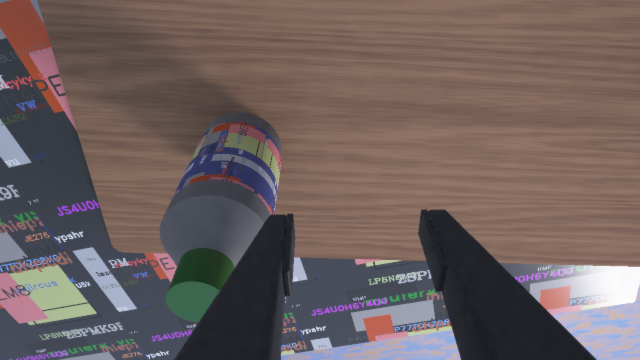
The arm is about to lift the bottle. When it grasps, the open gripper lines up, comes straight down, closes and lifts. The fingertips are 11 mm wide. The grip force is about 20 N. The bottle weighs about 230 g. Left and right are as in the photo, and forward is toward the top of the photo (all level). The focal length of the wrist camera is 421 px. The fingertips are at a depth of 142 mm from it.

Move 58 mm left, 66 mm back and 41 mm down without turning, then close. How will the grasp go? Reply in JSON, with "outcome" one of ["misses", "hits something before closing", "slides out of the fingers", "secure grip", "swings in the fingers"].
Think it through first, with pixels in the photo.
Open fingertips: (188, 274) and (271, 271)
Their height above the table: 123 mm
Way in: a finger hits the bottle at (178, 314).
Answer: {"outcome": "hits something before closing"}
